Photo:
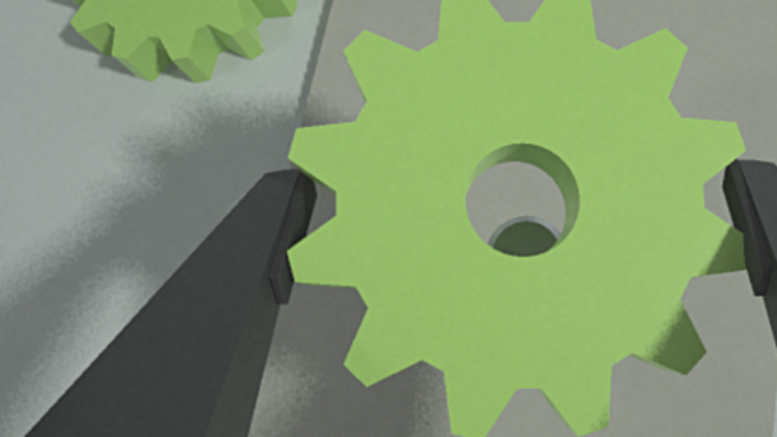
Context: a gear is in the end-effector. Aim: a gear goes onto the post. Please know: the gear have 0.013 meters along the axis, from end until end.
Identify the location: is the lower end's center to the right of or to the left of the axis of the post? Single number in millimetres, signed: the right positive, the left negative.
0.0
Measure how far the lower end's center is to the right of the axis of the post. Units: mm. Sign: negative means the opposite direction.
0.0
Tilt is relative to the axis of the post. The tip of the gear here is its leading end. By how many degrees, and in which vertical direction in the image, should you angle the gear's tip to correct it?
9° down
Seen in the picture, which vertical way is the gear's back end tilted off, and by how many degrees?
Down, 9°
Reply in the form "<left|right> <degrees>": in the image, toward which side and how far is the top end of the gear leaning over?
right 9
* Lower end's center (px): x=514, y=212
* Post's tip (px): x=526, y=254
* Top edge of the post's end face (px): x=525, y=221
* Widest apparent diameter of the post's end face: 69 px
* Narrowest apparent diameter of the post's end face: 66 px
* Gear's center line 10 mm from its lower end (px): x=520, y=202
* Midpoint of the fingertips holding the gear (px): x=518, y=176
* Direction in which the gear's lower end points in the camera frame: [-0.07, 0.15, 0.99]
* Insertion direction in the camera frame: [0.09, 0.31, 0.95]
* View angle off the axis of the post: 14 deg
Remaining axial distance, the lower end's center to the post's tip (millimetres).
Can't tell exactly when looking along the axis: probably 21 to 37 mm. A side view would settle it.
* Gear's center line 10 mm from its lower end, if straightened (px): x=508, y=190
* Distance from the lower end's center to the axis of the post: 0.1 mm
